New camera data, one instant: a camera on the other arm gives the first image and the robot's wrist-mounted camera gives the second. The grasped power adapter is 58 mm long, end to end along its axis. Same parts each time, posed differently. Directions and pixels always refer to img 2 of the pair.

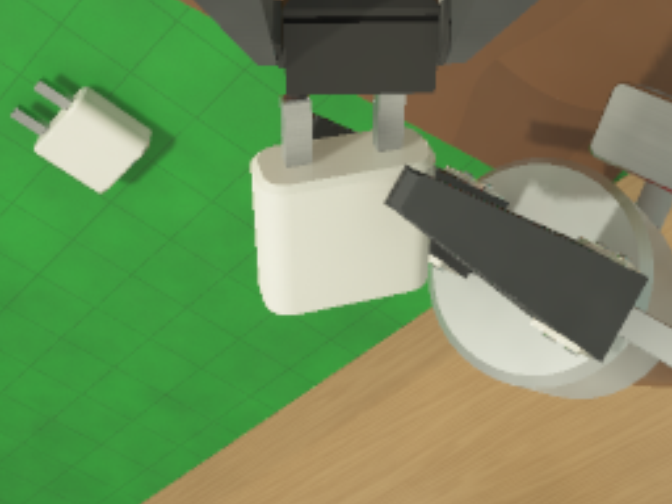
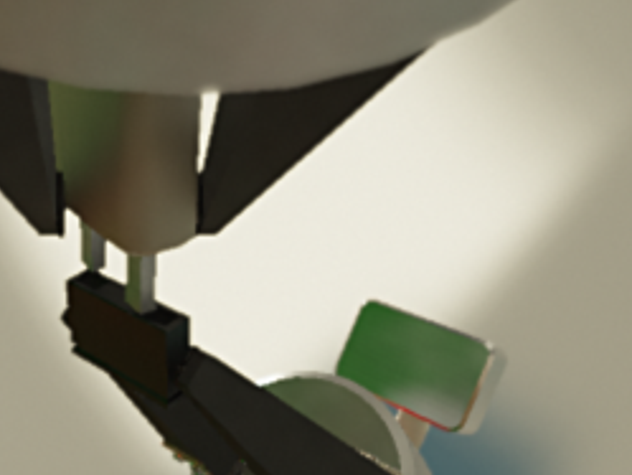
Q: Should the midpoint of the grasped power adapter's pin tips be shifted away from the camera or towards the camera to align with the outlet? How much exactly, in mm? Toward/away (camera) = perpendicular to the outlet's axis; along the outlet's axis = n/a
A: 3 mm towards
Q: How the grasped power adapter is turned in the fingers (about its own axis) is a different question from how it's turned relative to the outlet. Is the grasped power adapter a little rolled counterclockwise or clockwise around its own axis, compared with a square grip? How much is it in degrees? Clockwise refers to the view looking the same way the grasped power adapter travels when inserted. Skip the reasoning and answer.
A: 29° counterclockwise
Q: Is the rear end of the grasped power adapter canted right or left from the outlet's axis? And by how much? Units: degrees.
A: 4° right
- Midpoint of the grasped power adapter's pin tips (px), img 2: (115, 285)

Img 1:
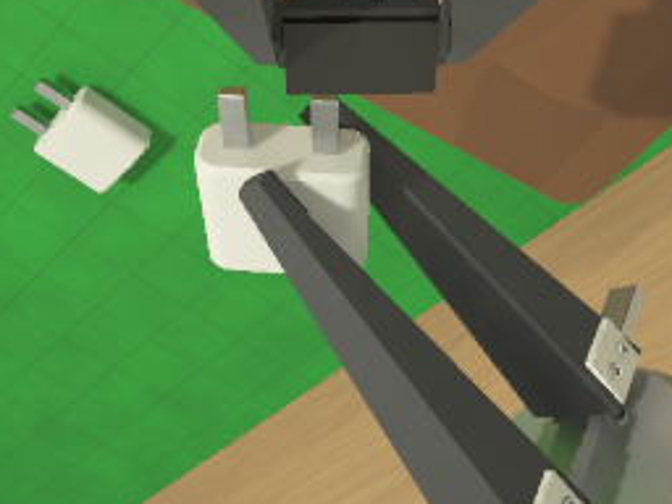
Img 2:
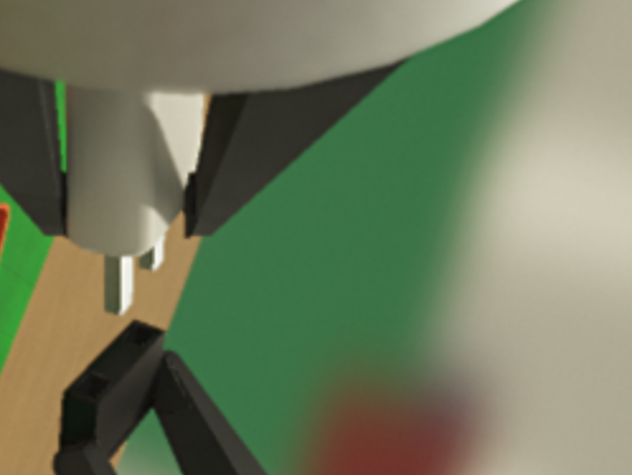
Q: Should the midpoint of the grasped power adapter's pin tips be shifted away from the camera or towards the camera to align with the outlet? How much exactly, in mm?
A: 20 mm towards
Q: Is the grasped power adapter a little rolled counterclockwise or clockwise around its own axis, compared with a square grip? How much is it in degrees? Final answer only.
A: 22° clockwise
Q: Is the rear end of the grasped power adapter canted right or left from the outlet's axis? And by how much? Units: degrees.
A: 5° left
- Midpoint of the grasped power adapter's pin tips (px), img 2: (134, 285)

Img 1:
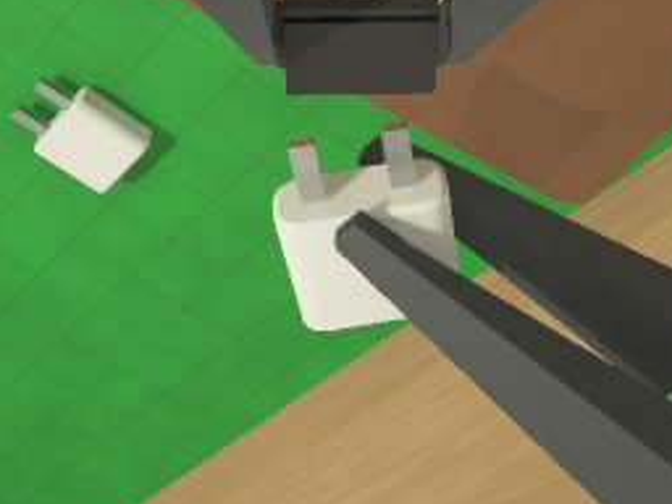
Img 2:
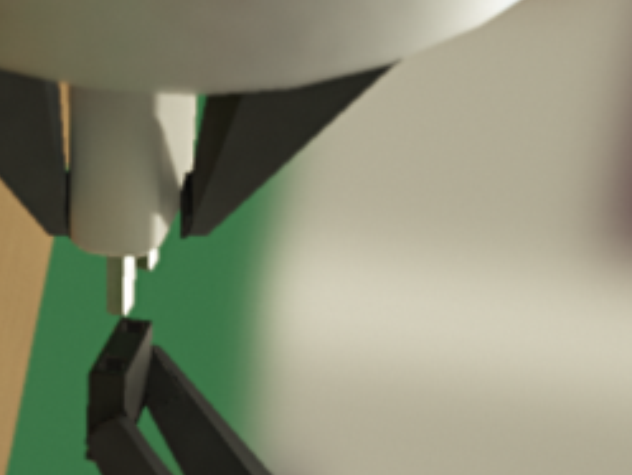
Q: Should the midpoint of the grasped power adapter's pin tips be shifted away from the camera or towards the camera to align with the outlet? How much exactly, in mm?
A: 3 mm towards
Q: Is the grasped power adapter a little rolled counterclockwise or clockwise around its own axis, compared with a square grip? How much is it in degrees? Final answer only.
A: 17° clockwise
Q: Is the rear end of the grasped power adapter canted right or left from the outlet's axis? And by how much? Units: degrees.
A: 2° left
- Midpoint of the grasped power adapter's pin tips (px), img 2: (132, 285)

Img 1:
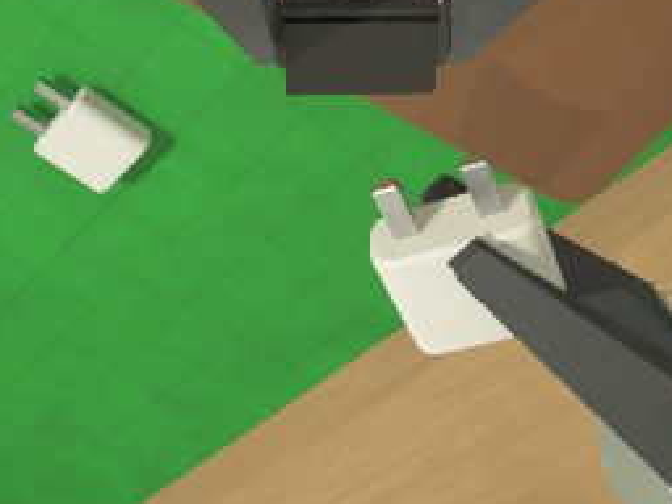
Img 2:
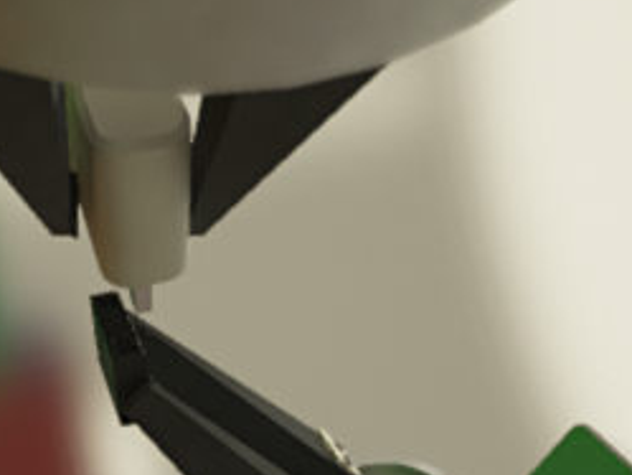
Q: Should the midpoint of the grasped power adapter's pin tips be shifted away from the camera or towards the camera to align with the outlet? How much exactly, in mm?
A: 16 mm away
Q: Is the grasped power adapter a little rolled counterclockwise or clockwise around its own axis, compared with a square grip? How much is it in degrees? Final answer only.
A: 13° counterclockwise
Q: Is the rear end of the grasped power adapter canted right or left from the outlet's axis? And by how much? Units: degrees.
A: 2° right
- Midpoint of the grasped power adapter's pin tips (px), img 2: (129, 268)

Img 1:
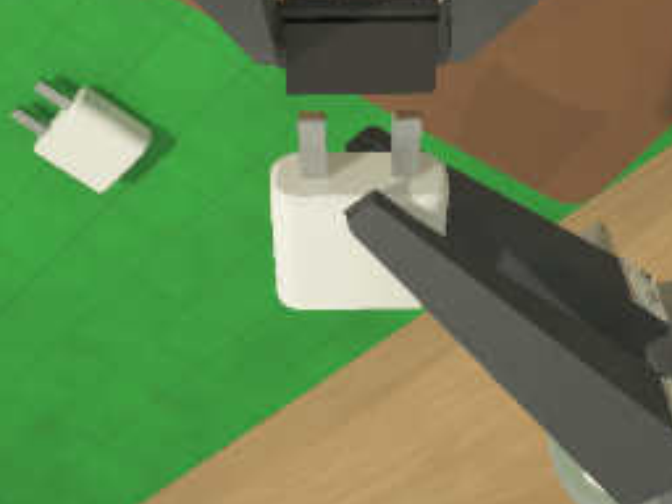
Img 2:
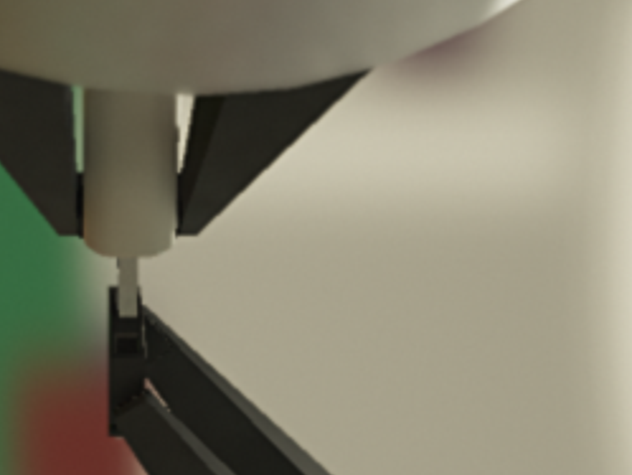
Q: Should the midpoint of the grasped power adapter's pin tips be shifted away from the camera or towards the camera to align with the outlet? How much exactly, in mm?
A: 0 mm
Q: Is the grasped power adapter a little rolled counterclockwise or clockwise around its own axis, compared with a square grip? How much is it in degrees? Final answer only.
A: 0°
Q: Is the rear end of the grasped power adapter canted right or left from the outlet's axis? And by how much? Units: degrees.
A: 0°
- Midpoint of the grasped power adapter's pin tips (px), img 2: (126, 285)

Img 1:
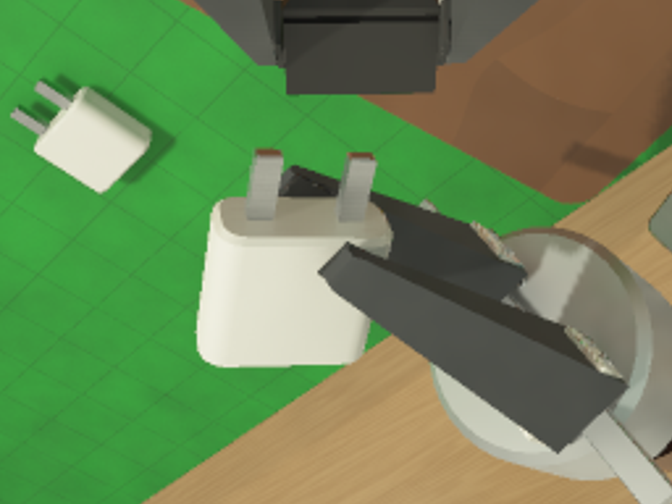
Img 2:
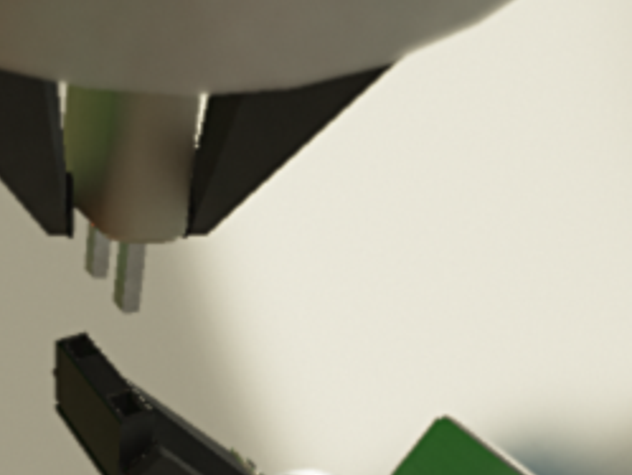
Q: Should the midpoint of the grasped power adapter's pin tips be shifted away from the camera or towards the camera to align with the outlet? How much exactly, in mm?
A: 12 mm towards
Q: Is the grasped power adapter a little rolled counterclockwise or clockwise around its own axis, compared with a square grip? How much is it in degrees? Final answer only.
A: 18° counterclockwise
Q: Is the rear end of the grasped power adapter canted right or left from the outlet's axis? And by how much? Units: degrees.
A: 2° right
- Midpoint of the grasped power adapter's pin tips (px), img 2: (109, 290)
